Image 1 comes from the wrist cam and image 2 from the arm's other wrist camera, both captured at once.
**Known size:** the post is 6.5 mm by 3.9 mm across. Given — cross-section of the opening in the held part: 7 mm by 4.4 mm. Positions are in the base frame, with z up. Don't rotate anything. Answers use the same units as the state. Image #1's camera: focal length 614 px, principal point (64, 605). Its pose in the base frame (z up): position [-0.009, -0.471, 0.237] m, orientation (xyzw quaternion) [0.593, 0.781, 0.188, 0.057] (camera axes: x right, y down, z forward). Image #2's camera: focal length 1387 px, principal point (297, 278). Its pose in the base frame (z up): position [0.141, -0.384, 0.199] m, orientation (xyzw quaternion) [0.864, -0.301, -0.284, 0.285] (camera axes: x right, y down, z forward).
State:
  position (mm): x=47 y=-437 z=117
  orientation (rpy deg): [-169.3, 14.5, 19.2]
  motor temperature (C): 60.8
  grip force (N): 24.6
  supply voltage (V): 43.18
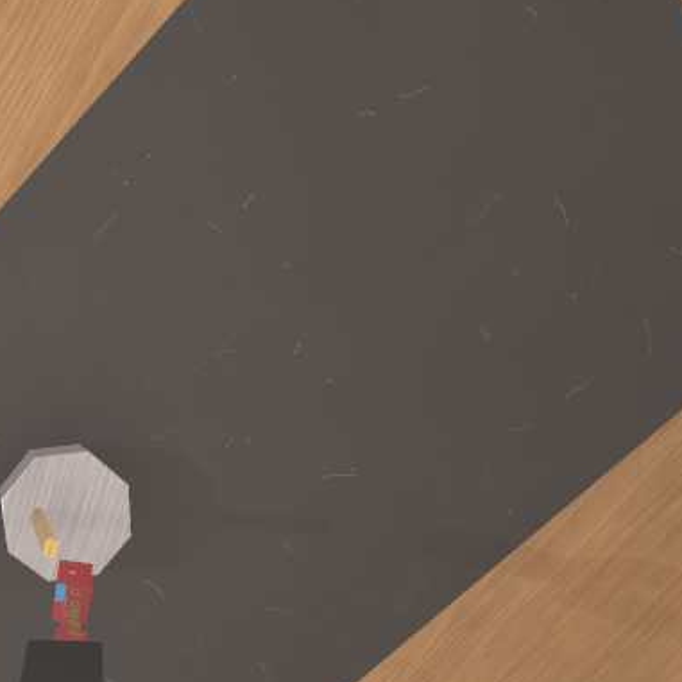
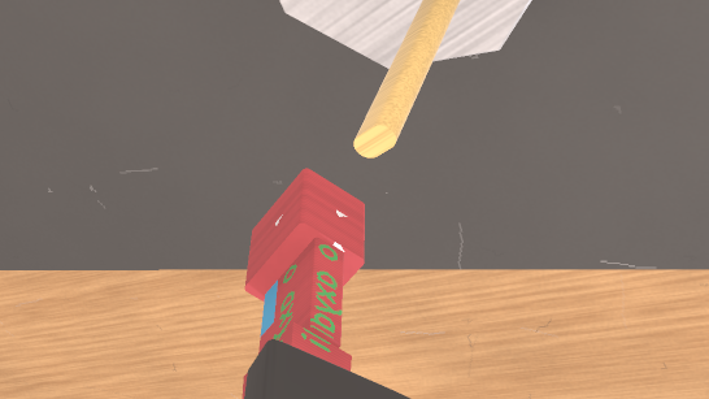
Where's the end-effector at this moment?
x=47 y=-437 z=117
